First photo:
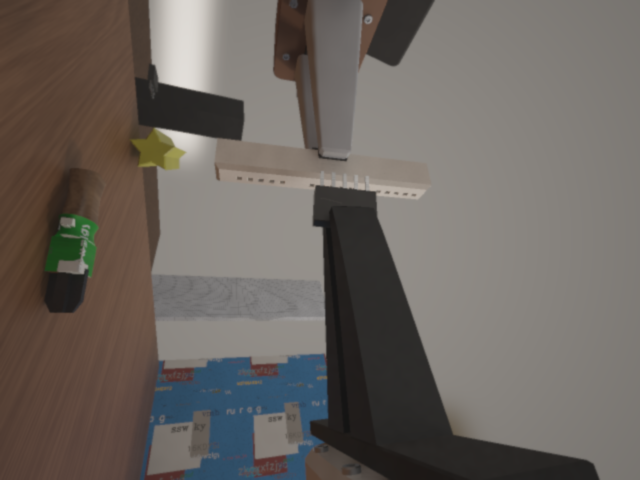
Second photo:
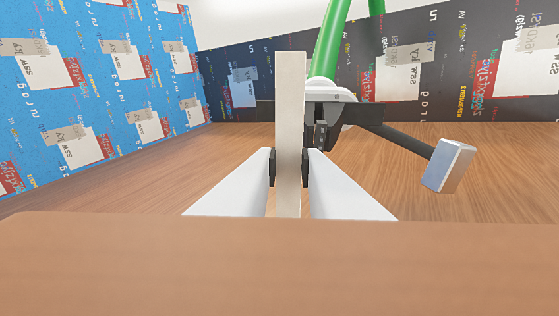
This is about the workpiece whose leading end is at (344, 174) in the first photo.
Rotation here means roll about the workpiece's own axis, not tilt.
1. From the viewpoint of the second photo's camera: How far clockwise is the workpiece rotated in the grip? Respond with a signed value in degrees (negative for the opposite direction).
4
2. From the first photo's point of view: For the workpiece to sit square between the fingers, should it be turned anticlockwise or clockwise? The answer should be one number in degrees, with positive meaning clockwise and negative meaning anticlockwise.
4
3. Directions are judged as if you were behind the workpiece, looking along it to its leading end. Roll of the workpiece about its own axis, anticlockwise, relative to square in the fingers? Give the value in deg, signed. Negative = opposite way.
4
